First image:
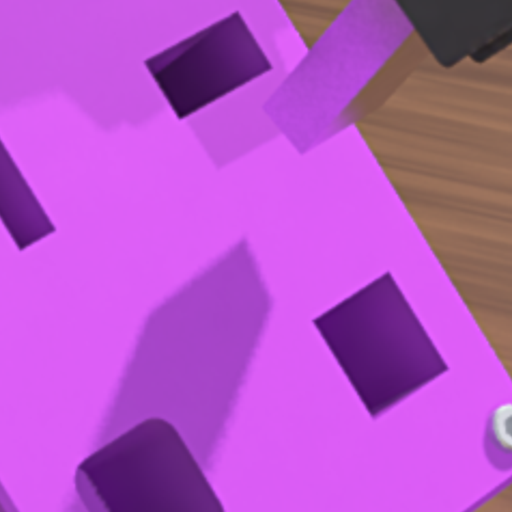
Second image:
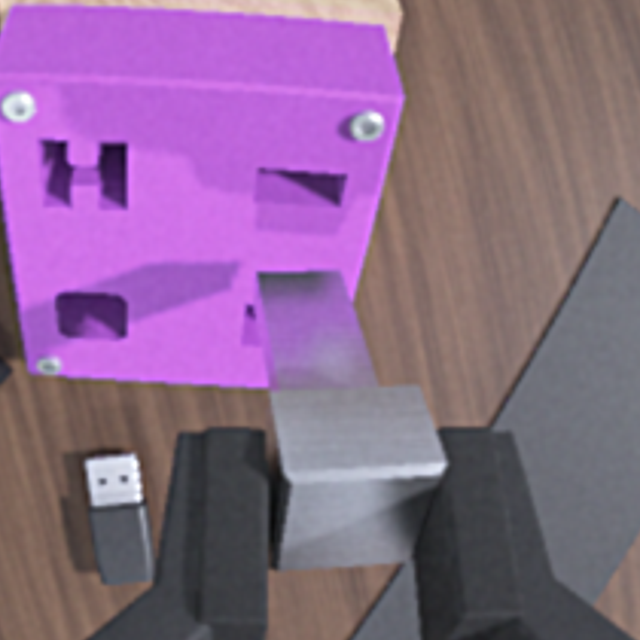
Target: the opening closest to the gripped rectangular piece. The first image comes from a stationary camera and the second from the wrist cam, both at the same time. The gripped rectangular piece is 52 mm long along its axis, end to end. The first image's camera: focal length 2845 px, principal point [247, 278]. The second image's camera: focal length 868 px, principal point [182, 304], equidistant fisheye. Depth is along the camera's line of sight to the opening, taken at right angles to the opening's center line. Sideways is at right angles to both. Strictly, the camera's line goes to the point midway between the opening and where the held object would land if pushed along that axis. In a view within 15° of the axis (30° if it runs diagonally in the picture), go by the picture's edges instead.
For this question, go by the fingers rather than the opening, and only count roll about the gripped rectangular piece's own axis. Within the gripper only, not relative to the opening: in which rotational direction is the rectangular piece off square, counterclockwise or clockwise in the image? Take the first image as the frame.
Clockwise
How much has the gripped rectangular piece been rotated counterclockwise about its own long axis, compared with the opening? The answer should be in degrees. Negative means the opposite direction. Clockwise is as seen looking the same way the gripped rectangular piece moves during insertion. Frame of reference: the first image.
+1
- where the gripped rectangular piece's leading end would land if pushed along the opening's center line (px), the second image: [293, 234]
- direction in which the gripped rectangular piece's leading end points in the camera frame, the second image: [-0.05, -0.62, 0.79]
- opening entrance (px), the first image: [209, 64]
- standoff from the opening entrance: 13 mm
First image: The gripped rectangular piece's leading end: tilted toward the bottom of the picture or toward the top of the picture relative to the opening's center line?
down
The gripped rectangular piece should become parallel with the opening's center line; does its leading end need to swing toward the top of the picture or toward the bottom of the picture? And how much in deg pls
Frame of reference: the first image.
10 deg up
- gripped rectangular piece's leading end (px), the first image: [322, 106]
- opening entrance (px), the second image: [299, 188]
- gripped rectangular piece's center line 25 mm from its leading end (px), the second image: [321, 384]
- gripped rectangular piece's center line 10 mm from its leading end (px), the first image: [365, 57]
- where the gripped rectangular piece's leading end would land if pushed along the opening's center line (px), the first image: [262, 147]
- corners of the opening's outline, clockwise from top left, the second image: [257, 167], [347, 174], [340, 207], [252, 202]
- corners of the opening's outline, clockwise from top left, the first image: [142, 61], [237, 10], [273, 68], [179, 120]
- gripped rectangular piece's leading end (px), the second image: [296, 286]
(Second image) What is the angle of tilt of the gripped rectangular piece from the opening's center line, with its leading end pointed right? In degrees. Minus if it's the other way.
-7
